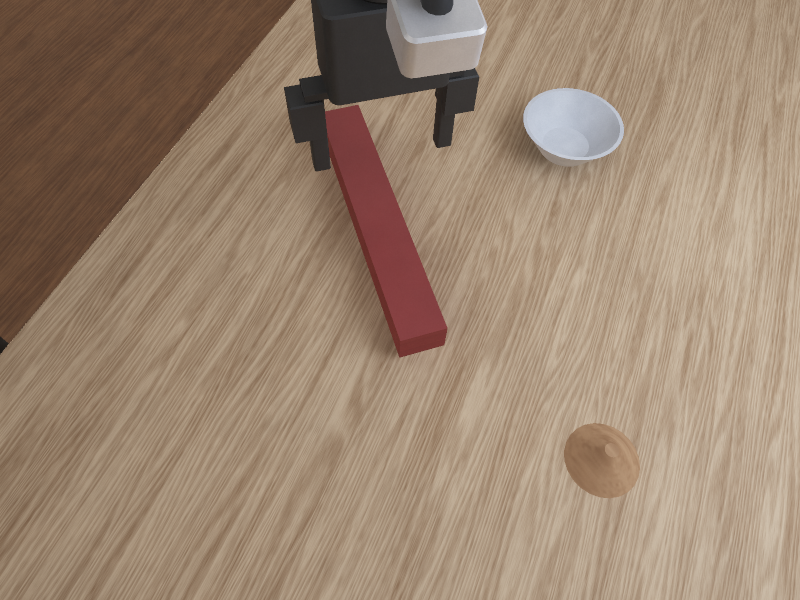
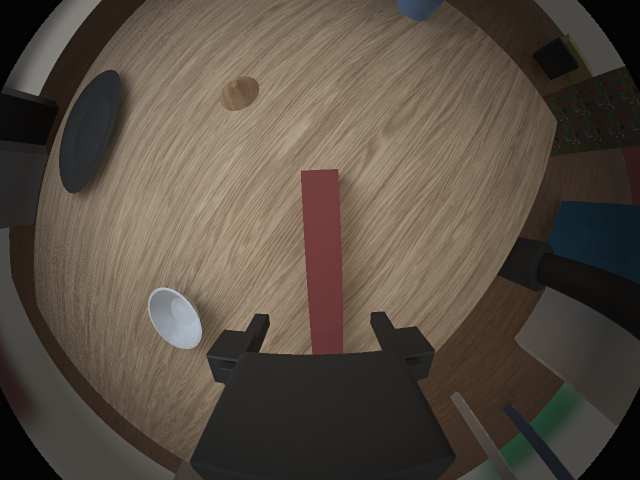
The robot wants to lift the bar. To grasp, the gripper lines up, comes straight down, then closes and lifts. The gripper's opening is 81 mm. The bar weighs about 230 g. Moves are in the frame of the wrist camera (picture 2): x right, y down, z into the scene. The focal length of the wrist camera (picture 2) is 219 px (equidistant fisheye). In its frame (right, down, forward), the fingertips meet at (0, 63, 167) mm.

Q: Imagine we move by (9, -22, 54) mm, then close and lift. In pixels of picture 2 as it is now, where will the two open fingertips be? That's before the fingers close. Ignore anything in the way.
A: (288, 281) and (367, 279)

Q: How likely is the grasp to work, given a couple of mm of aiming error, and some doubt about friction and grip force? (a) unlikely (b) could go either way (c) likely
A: a

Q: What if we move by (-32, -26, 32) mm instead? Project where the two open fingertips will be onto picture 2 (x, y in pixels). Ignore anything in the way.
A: (244, 280) and (329, 280)

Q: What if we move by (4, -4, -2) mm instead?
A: (273, 315) and (375, 313)

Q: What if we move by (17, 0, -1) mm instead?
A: (290, 320) and (389, 316)

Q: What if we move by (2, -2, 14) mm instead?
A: (275, 311) and (368, 309)
